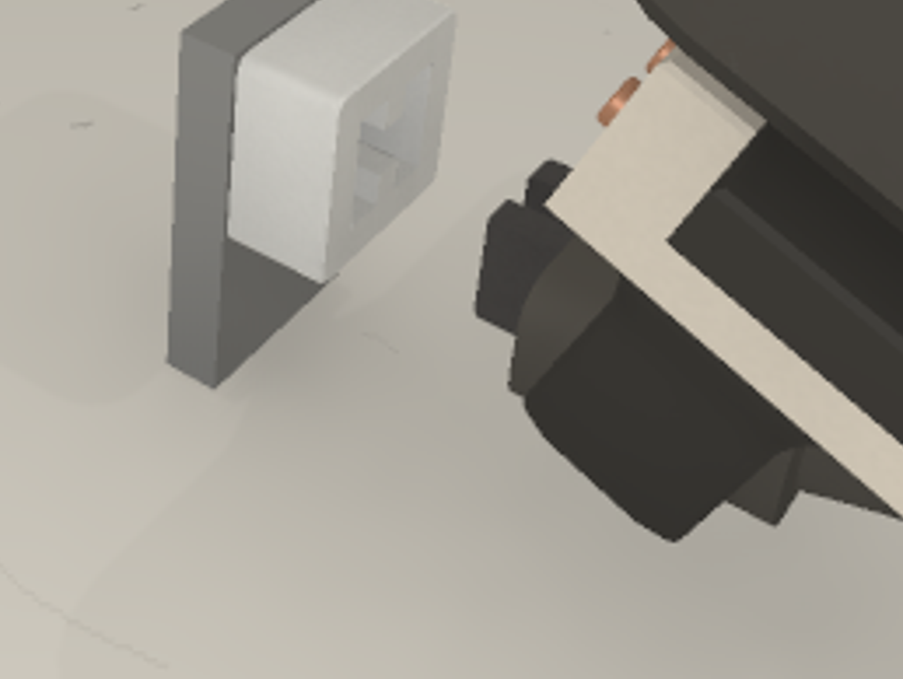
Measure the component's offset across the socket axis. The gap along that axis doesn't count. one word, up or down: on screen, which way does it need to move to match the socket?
up
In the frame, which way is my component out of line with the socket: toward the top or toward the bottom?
bottom
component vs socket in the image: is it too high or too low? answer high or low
low
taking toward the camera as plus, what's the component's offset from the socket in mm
-3 mm
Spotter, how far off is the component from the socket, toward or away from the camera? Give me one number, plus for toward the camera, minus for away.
-3 mm
